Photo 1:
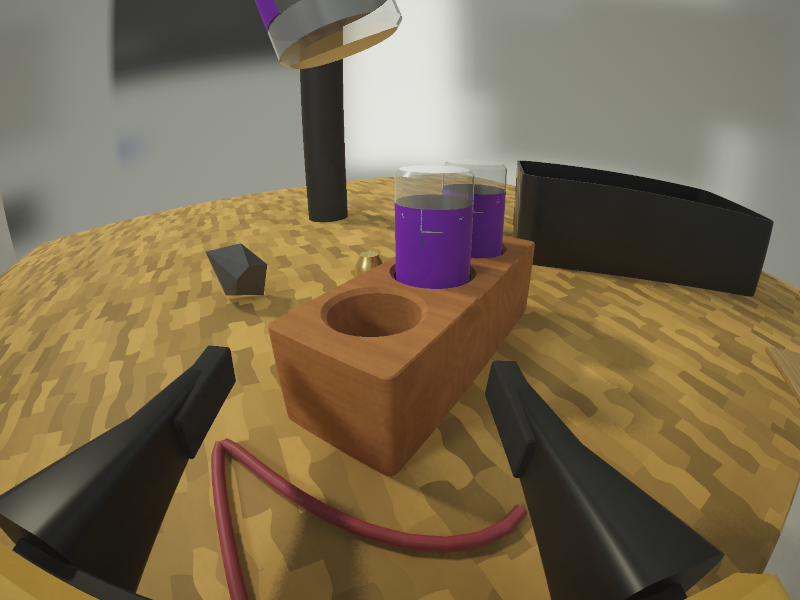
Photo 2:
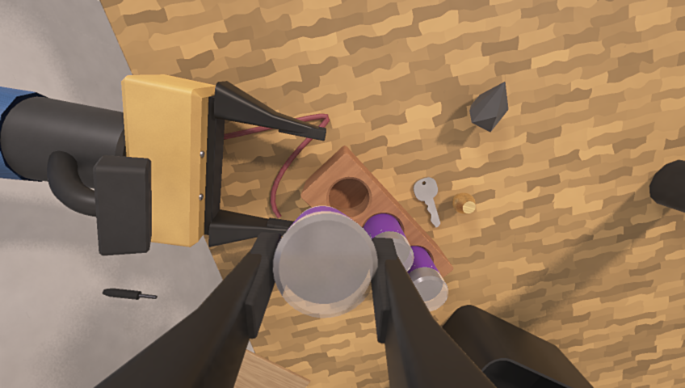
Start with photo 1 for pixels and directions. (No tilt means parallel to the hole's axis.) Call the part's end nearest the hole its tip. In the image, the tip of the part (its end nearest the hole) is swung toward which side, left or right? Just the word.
right
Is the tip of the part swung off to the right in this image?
Yes.
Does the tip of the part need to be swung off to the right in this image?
No.
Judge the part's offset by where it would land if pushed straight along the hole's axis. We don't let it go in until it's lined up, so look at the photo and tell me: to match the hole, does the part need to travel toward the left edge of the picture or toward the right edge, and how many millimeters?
Toward the right edge, 6 mm
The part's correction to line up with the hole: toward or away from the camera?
Away
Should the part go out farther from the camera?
Yes
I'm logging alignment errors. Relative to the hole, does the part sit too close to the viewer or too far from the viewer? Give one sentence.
It sits too close to the viewer.
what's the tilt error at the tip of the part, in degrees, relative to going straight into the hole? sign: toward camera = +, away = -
+2°
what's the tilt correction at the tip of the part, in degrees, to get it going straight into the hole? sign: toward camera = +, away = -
-2°
